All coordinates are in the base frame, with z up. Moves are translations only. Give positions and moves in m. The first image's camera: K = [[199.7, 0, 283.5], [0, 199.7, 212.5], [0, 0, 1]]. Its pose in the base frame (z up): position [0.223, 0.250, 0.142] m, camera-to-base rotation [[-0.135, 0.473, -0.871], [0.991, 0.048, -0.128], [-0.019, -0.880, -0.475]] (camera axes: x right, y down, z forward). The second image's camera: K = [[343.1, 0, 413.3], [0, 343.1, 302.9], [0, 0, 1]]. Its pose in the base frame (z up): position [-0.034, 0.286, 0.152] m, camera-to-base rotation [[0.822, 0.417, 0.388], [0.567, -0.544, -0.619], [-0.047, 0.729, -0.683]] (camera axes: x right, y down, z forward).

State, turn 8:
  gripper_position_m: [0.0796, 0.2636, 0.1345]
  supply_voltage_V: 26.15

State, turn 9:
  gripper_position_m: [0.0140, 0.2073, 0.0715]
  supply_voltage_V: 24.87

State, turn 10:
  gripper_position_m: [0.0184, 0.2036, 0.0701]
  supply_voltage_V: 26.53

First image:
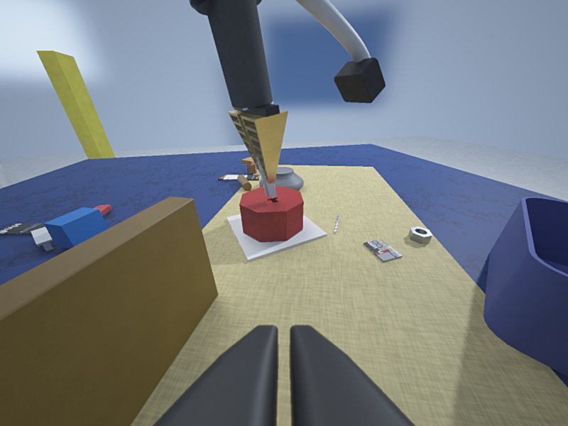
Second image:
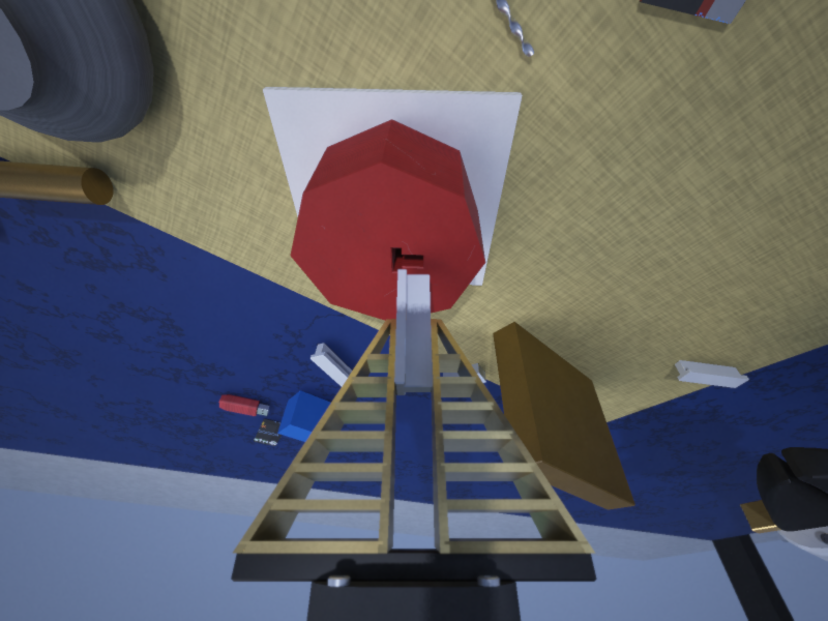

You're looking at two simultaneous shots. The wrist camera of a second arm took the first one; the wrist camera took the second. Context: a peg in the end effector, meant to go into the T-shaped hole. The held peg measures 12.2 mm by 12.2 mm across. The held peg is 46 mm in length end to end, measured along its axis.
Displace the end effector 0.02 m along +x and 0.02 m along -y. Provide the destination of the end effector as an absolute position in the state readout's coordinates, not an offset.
[0.0384, 0.1836, 0.0701]

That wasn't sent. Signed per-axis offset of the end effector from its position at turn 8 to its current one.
[-0.0612, -0.0600, -0.0644]
